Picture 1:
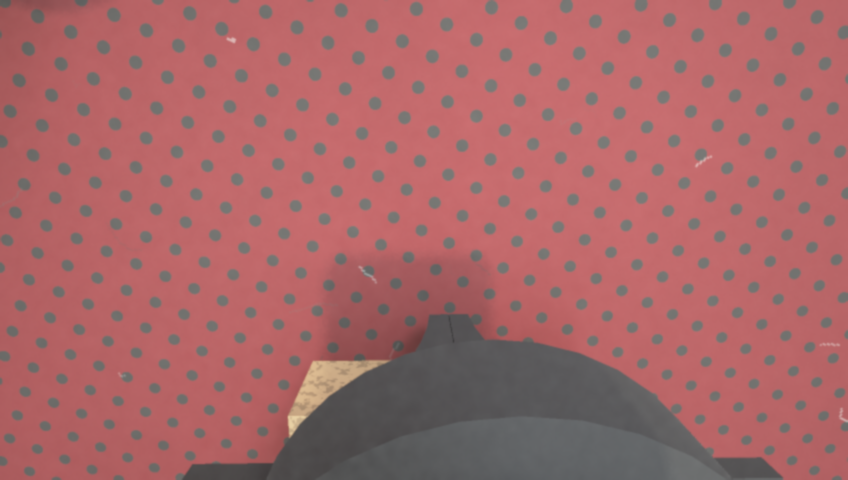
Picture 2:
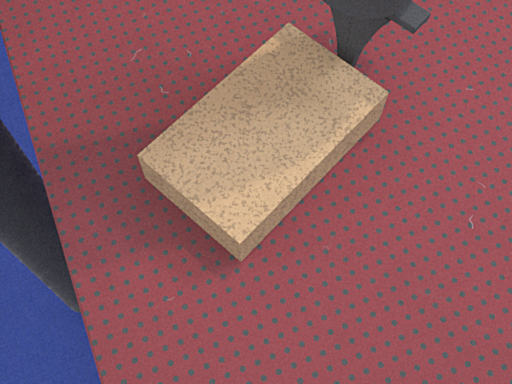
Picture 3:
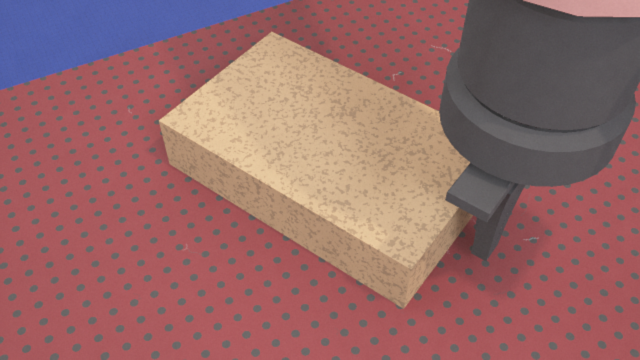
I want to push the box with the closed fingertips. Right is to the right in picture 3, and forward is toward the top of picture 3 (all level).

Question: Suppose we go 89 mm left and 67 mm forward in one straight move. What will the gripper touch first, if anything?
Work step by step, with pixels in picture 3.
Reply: Path of the gripper's tip: [484, 250] to [306, 150]
Height above the table: 8 mm to 8 mm
After 12 mm, a finger hits the box at [452, 215].
Answer: The box
